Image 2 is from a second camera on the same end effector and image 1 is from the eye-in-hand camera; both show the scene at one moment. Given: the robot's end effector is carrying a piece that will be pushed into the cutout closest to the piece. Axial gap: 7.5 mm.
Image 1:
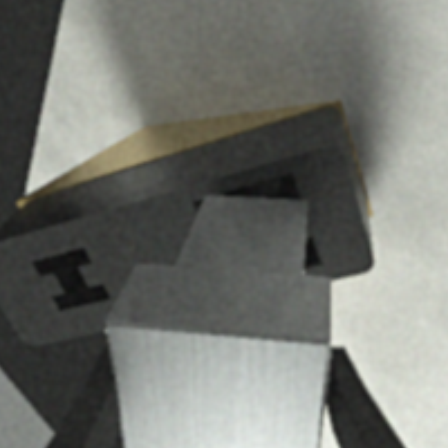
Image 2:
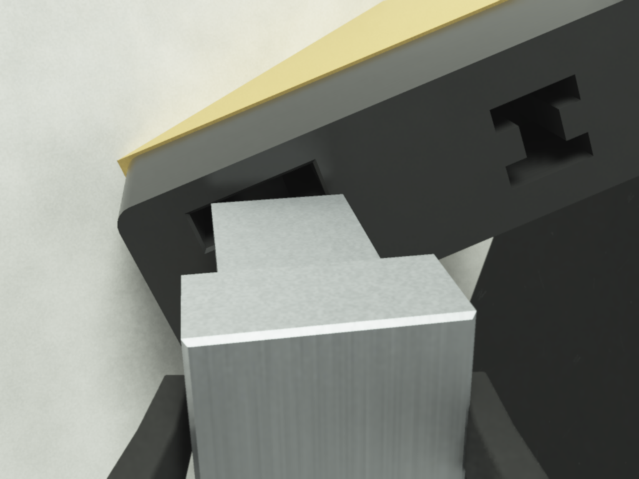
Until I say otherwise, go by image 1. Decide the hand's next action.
Roll the piece 20° anticlockwise, as seen from its tail end. Then slide it straight in.

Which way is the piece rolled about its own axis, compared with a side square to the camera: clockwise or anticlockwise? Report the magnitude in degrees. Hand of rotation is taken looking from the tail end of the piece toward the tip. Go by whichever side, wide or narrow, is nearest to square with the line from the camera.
anticlockwise, 10°

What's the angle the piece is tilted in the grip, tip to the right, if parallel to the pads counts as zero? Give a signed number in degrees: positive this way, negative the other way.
9
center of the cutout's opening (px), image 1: [258, 232]
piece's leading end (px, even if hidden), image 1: [255, 241]
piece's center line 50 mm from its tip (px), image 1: [237, 324]
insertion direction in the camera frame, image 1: [0.17, -0.48, 0.86]
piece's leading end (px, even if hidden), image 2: [279, 257]
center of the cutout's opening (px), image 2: [276, 245]
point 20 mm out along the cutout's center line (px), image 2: [285, 275]
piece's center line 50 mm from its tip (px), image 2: [305, 348]
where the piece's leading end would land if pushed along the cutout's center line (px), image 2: [276, 246]
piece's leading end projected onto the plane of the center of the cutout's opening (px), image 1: [258, 231]

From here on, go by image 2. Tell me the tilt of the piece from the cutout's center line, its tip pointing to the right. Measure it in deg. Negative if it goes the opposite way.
0

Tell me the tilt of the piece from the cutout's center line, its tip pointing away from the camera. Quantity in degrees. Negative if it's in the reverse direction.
1
